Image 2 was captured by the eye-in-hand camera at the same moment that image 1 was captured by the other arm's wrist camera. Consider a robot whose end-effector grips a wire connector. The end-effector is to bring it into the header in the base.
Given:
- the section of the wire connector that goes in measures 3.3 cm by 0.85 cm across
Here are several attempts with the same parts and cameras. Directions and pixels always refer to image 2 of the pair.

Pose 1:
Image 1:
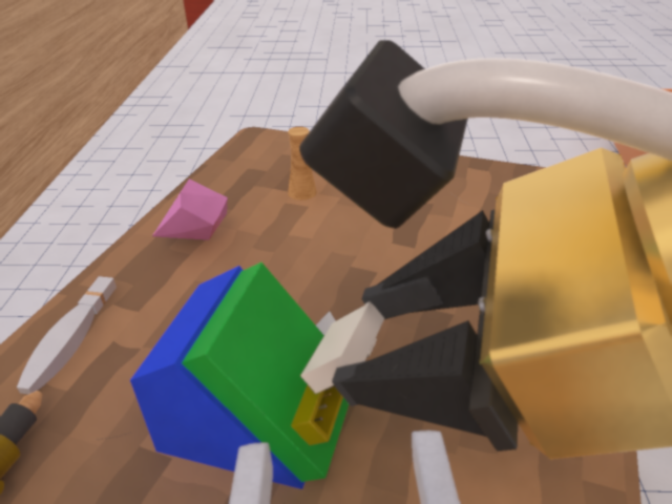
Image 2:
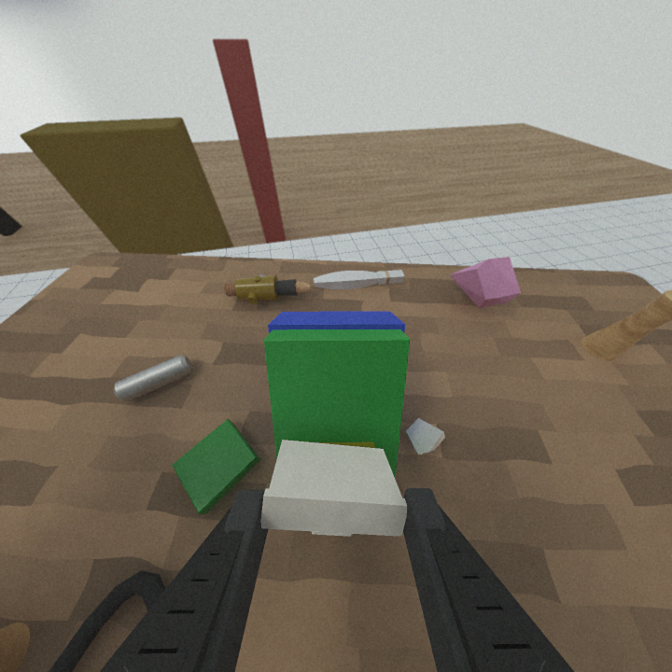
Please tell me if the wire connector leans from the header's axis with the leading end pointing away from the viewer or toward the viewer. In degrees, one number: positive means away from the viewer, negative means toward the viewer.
+7
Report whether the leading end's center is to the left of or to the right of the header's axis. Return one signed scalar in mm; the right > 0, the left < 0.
+0.4
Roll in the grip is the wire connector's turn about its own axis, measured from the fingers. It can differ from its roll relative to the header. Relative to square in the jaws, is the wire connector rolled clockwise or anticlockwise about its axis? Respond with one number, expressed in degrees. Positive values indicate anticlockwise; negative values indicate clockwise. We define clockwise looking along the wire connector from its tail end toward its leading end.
-9
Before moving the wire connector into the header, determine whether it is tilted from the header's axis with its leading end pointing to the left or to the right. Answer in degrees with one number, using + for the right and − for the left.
-3
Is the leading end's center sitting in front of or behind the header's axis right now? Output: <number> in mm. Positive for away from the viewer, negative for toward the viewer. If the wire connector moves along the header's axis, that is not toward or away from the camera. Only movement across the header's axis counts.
-17.9
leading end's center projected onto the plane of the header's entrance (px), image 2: [332, 435]

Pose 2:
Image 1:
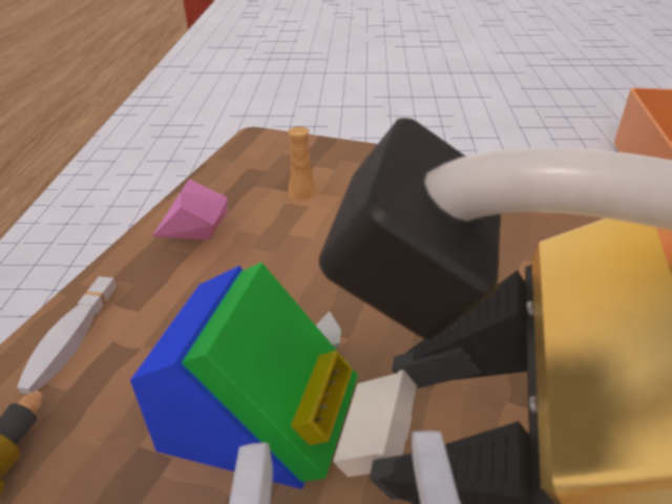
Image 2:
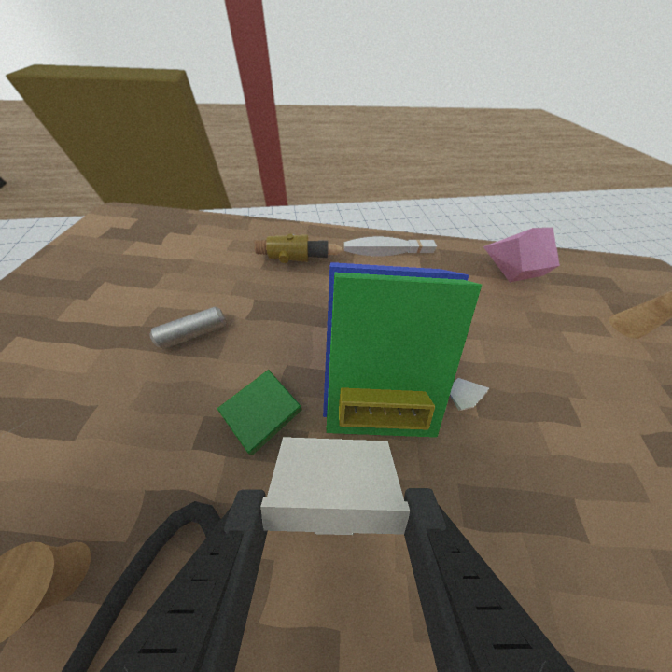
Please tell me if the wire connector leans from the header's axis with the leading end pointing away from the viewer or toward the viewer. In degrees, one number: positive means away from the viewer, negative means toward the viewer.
0
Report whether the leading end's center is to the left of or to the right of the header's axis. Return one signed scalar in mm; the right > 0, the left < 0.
-19.9
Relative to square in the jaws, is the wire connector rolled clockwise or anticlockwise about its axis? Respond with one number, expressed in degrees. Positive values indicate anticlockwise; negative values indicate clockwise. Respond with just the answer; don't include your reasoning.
-3
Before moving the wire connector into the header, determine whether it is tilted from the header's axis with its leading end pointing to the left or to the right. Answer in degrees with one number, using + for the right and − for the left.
0
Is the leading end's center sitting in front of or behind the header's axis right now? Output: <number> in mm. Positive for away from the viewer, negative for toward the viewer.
-5.4
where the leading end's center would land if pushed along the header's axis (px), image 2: [334, 412]

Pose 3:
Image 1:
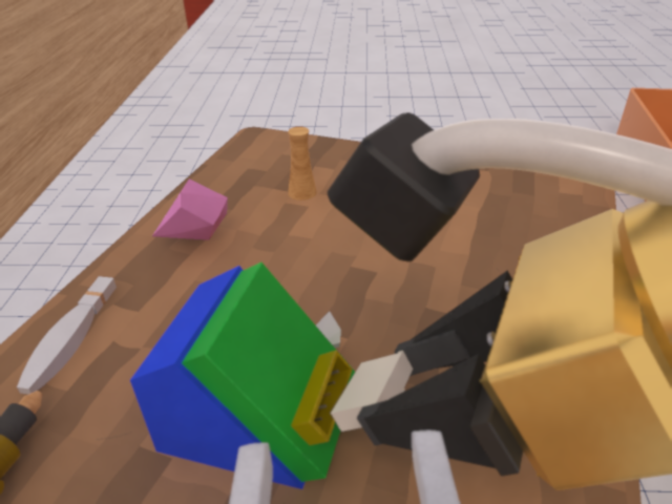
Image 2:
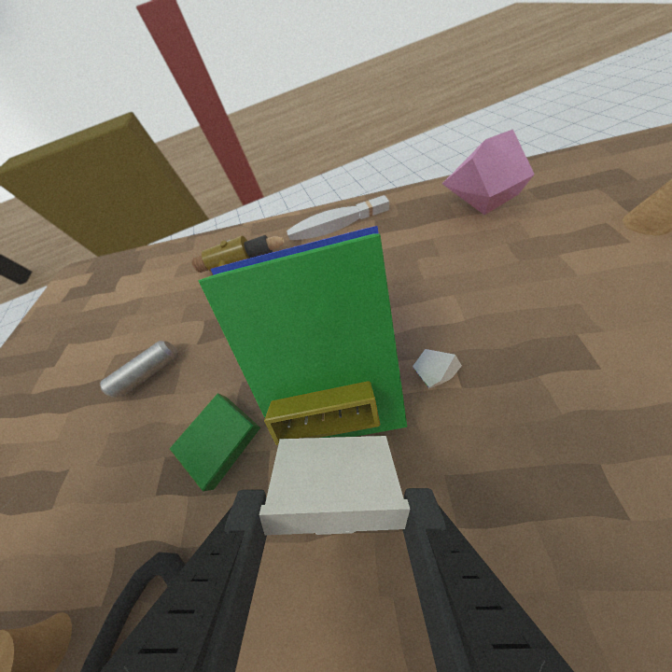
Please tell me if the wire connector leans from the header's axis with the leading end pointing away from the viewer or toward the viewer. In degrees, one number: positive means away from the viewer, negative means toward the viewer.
-2
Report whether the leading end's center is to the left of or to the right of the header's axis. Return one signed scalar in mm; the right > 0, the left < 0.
+3.6
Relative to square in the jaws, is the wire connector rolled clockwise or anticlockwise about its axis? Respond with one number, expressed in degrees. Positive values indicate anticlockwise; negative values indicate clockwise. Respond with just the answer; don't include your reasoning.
0
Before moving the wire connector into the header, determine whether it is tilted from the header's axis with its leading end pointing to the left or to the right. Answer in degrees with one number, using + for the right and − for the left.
-1
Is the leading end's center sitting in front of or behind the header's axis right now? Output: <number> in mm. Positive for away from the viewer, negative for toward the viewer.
+4.7
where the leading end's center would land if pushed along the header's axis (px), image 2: [333, 434]

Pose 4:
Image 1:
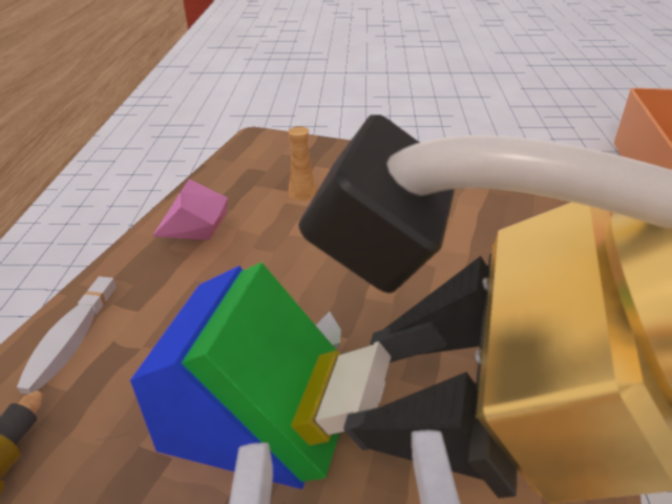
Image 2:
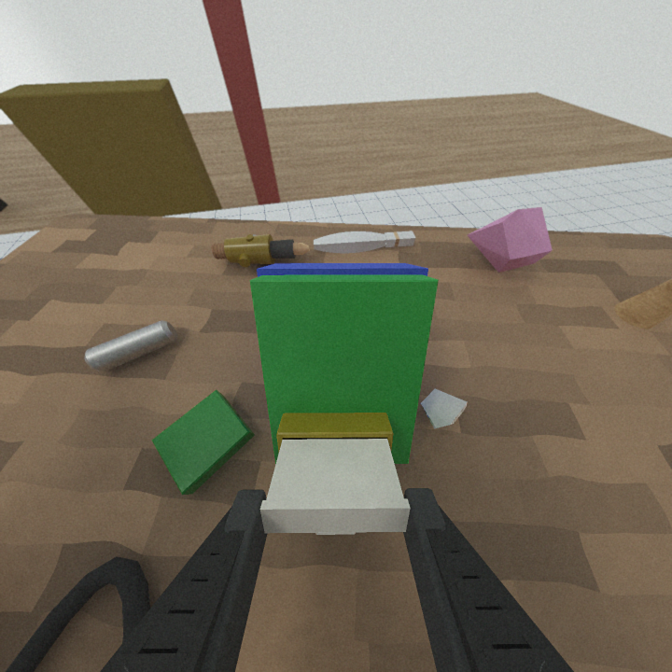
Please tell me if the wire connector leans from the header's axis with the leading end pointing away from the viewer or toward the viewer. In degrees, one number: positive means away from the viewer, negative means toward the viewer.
0
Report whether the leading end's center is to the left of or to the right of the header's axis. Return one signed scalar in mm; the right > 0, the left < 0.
0.0
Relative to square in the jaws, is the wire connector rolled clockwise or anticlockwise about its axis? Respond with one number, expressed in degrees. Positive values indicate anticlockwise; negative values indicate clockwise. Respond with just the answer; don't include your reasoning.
0
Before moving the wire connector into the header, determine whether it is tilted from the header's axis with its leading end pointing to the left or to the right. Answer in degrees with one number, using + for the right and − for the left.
0
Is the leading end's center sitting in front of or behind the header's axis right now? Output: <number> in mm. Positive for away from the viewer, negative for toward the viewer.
0.0
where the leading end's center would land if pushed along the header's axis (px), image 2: [335, 448]

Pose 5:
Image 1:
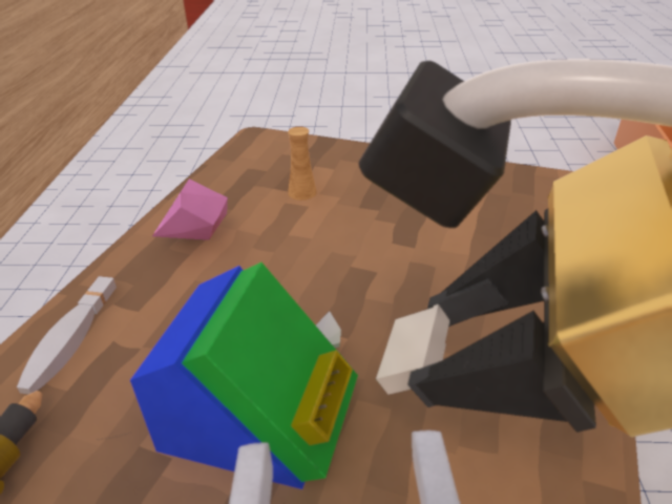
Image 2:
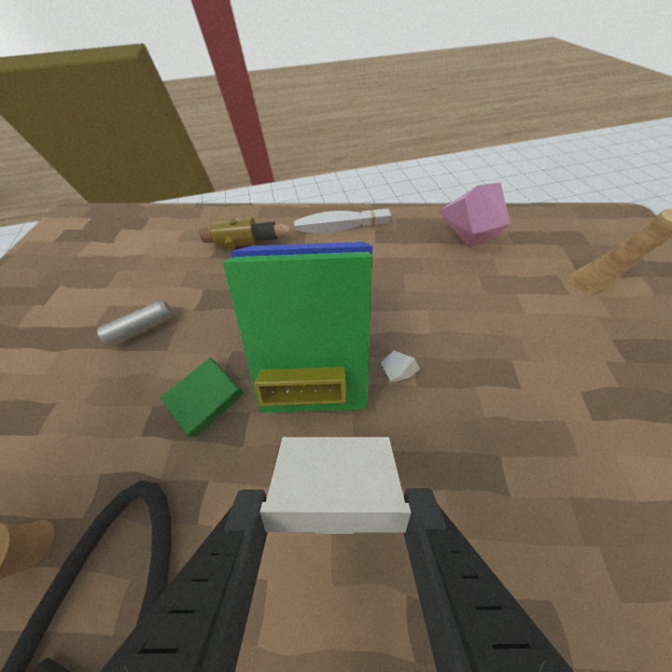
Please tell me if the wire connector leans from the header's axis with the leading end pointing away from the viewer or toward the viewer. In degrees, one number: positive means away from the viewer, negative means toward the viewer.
0
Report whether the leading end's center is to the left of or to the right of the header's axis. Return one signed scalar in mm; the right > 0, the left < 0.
+14.1
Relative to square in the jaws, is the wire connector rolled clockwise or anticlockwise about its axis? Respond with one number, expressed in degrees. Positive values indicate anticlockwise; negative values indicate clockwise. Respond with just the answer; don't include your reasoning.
0
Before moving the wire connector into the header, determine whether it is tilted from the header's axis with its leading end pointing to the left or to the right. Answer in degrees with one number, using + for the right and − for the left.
+1
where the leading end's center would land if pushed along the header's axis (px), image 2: [335, 394]

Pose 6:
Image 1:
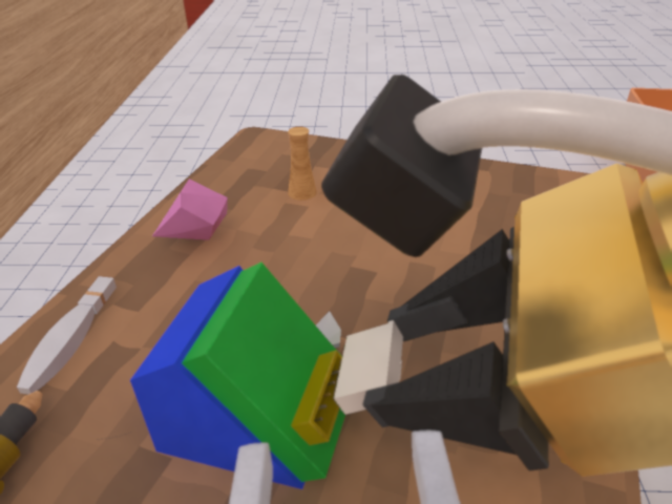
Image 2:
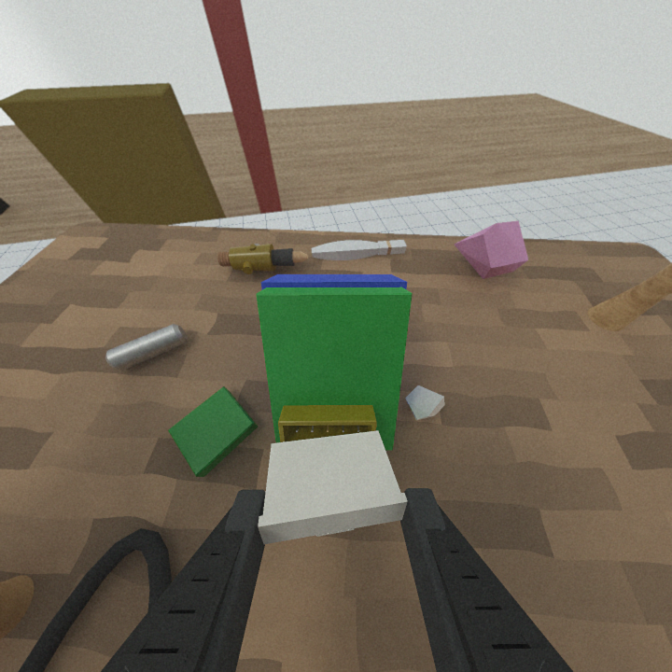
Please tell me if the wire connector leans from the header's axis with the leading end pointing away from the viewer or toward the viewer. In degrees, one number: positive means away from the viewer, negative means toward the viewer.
-7
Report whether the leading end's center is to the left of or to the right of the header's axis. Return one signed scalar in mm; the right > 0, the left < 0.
-0.2
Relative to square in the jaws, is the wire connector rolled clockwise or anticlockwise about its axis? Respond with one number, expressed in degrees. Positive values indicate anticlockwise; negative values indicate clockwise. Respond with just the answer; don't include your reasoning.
-1
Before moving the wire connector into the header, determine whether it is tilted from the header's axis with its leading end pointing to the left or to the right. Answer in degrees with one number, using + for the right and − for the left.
-8
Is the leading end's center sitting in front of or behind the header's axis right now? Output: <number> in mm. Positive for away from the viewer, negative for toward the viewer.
-8.0
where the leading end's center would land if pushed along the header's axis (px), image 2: [327, 417]
